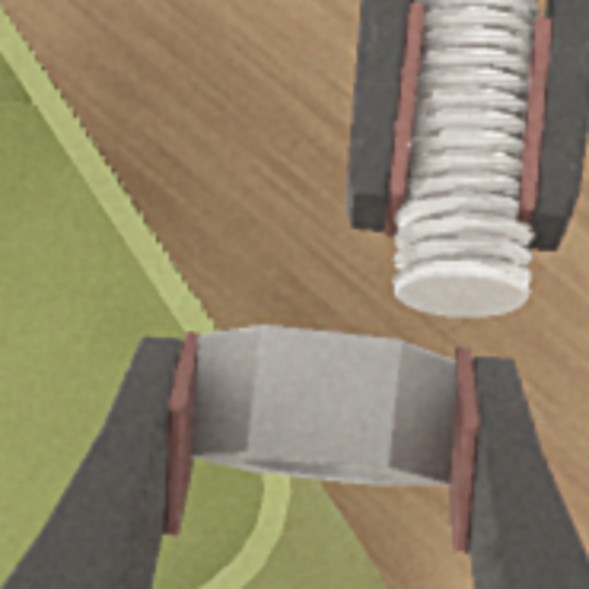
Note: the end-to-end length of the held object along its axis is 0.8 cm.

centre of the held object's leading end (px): [331, 347]
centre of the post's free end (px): [461, 296]
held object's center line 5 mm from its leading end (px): [323, 419]
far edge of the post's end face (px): [458, 318]
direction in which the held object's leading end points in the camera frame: [0.11, -0.98, 0.15]
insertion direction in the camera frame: [0.06, -0.95, 0.32]
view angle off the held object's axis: 82°

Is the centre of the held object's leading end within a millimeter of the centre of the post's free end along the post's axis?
no
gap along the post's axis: 5 mm
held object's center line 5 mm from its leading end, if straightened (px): [327, 417]
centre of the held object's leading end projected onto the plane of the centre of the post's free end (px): [335, 277]

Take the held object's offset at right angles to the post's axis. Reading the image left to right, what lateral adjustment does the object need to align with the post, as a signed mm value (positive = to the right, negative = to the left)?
+9 mm

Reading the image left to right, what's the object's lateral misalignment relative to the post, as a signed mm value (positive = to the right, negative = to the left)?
-9 mm

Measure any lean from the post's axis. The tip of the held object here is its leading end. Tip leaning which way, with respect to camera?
Toward the camera.

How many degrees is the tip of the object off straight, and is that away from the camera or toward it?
10°, toward the camera

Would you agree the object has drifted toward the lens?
Yes

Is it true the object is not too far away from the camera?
Yes
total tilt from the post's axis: 11°
